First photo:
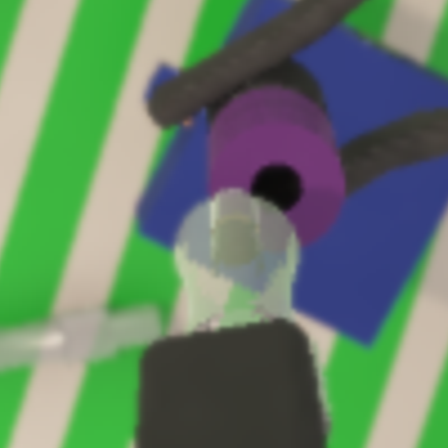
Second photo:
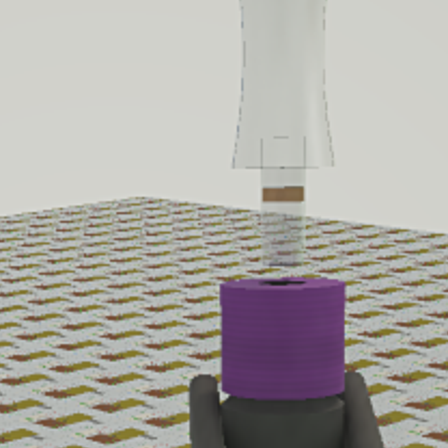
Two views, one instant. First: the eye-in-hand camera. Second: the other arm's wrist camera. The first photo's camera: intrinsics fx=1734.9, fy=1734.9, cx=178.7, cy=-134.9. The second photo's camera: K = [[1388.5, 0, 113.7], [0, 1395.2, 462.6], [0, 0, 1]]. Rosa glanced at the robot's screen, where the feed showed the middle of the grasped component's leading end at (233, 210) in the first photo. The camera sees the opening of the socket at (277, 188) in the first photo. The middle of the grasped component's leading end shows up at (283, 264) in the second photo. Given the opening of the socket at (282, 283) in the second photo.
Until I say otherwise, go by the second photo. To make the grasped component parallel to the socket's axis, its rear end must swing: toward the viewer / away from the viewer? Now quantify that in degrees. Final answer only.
0°
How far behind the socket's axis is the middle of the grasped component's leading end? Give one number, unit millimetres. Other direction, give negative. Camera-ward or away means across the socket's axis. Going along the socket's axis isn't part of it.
+4.2
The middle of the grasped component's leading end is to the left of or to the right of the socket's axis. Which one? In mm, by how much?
Right, 0.1 mm
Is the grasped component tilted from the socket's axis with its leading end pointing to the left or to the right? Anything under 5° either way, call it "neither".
neither
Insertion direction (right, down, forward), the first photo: [0.01, -0.18, 0.98]
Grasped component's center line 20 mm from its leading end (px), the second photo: (283, 59)
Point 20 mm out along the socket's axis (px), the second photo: (282, 73)
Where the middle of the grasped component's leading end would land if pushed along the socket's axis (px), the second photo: (283, 279)
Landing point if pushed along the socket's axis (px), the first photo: (233, 203)
